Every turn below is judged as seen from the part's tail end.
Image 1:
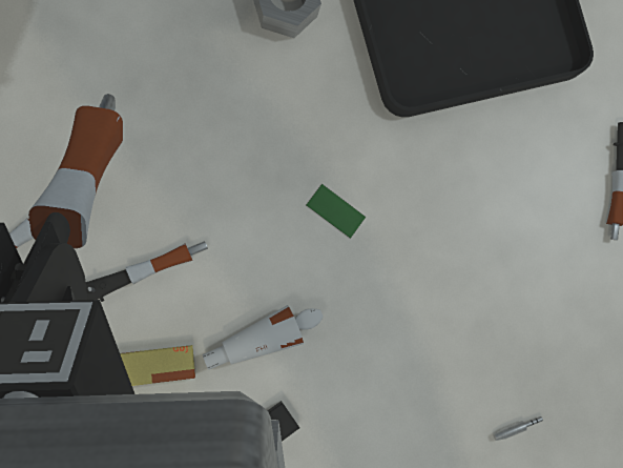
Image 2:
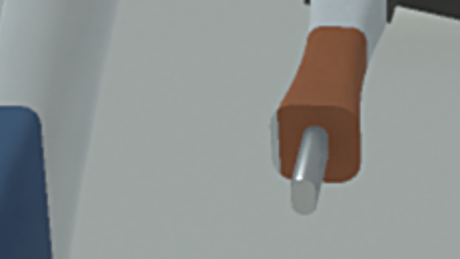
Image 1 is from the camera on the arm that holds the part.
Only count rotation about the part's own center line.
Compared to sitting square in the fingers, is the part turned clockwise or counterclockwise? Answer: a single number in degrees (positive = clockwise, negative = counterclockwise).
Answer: 12

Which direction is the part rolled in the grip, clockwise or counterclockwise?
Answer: clockwise
